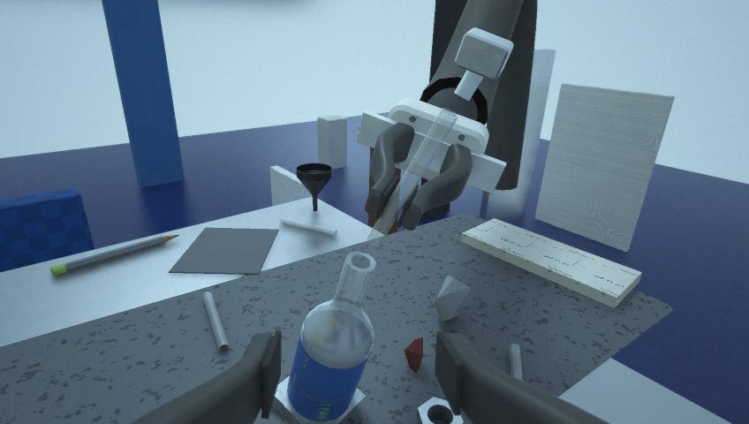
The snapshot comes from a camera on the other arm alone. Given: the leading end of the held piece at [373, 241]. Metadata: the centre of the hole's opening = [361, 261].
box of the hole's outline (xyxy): [351, 254, 370, 268]
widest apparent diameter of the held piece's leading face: 15 px
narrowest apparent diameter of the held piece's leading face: 9 px
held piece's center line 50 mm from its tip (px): [417, 167]
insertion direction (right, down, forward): [-0.25, 0.81, 0.53]
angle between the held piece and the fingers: 90.4 deg
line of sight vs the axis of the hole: 51.2 deg
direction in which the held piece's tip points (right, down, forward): [-0.41, 0.73, 0.55]
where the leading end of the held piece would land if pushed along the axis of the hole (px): [368, 256]
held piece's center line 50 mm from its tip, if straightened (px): [400, 159]
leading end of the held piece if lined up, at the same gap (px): [365, 246]
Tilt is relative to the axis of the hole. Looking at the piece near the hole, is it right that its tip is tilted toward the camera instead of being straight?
No
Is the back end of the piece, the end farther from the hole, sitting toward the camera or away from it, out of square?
Toward the camera
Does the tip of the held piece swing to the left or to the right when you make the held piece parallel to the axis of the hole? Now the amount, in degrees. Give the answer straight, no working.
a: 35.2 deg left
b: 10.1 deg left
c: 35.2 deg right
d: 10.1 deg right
d
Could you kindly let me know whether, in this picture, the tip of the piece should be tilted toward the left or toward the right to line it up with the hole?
The tip should be tilted toward the right.
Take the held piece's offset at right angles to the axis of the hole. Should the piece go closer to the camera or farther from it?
Closer
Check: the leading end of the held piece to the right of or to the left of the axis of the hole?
right
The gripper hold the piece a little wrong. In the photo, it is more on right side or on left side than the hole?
Right side
